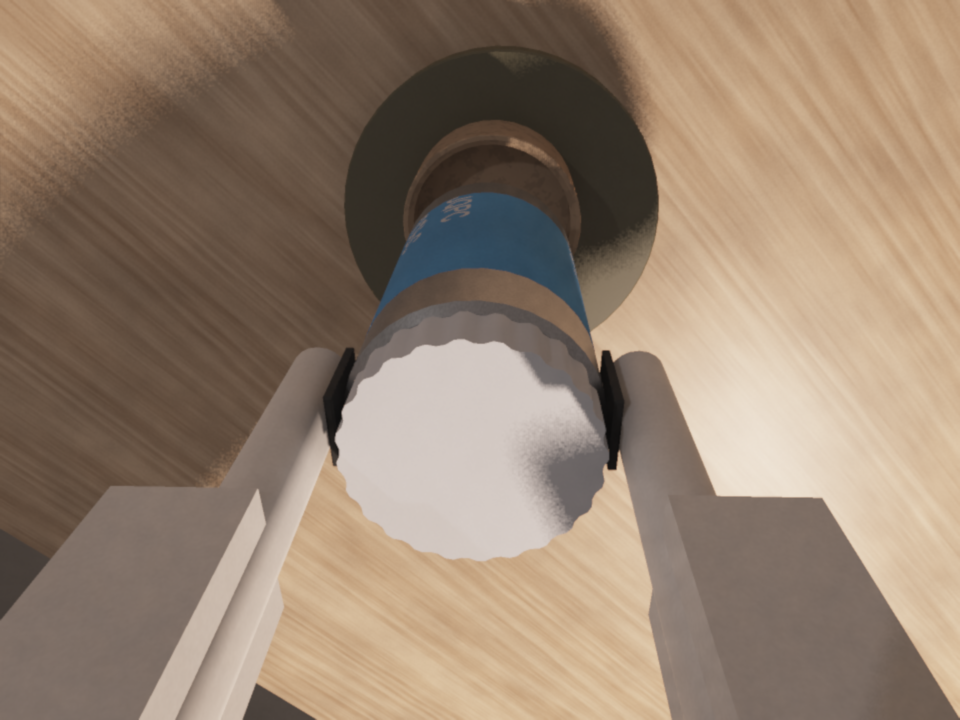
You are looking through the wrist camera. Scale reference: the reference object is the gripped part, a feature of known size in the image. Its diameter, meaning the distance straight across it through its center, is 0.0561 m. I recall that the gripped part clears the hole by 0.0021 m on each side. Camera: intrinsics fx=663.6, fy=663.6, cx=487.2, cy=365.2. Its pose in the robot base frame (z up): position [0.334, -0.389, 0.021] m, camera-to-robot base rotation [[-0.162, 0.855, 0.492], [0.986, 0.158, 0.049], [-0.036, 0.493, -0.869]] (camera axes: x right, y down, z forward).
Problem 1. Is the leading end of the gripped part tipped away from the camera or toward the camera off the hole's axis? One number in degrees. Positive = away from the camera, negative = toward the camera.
+1
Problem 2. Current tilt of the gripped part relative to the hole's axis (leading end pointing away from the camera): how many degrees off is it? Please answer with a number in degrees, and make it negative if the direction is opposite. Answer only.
+1
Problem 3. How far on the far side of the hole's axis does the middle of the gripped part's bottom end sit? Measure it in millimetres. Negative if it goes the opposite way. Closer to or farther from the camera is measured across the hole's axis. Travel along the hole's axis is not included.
+2.1
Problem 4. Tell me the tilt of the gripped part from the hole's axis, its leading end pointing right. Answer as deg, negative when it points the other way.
0
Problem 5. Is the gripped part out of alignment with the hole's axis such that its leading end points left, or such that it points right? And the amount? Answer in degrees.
0 degrees
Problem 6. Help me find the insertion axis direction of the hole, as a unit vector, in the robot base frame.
[0.00, 0.00, -1.00]
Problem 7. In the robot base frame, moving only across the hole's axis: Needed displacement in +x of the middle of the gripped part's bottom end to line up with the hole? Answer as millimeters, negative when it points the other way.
-2.1
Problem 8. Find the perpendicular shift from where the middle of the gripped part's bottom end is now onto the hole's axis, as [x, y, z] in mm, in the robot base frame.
[-2.1, -0.1, 0.0]
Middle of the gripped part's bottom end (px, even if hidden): (488, 263)
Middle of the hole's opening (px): (491, 227)
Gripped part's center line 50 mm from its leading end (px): (482, 328)
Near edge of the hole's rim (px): (499, 146)
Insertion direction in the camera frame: [0.04, -0.49, 0.87]
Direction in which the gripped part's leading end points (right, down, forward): [0.03, -0.49, 0.87]
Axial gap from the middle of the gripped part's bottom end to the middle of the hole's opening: 33.5 mm
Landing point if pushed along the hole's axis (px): (491, 232)
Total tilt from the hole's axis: 1 degree
